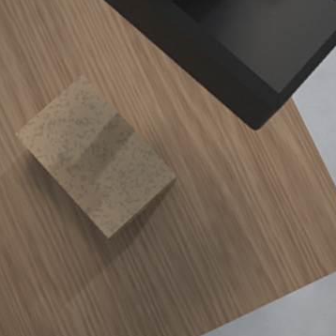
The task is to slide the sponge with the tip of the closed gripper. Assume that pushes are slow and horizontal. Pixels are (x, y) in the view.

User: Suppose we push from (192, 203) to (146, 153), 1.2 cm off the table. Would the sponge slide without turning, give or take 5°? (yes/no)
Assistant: no
